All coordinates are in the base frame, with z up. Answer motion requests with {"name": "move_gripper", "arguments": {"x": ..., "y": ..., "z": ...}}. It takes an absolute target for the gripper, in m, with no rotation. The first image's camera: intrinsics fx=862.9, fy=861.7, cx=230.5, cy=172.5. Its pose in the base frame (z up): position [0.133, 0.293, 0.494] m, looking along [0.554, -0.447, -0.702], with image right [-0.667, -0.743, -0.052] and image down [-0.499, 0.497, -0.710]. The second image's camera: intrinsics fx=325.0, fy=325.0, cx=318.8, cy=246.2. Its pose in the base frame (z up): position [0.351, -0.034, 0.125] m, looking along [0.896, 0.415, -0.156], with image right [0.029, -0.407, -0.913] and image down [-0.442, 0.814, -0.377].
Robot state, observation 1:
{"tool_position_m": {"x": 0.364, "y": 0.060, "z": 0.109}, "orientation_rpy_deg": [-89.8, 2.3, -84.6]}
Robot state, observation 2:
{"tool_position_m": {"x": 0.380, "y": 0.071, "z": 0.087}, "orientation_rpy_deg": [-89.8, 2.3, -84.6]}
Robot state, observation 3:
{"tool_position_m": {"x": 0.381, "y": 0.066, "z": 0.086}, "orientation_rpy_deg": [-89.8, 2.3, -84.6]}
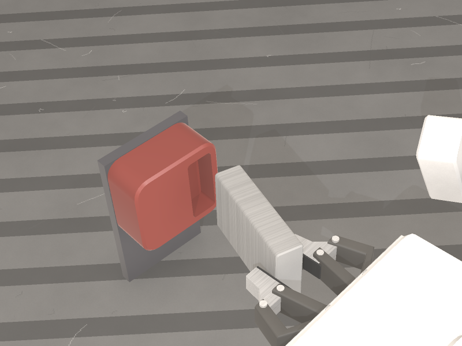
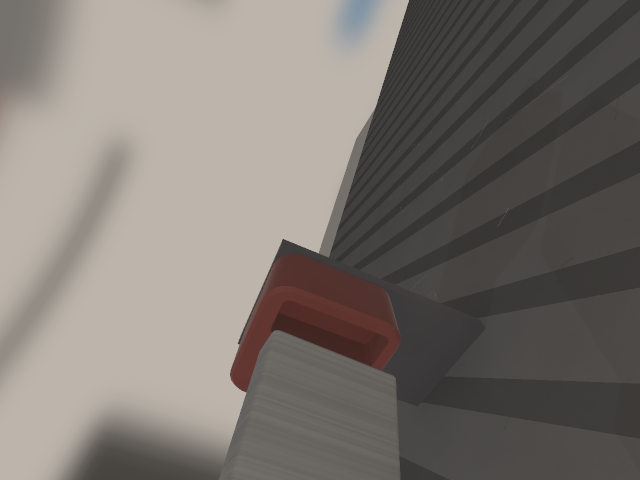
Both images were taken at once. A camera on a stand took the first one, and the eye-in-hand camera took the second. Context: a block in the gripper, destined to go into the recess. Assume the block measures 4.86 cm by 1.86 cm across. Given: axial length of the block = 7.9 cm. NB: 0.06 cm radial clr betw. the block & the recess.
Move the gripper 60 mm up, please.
{"name": "move_gripper", "arguments": {"x": 0.381, "y": 0.066, "z": 0.146}}

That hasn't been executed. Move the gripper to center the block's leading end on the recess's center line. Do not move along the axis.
{"name": "move_gripper", "arguments": {"x": 0.381, "y": 0.071, "z": 0.083}}
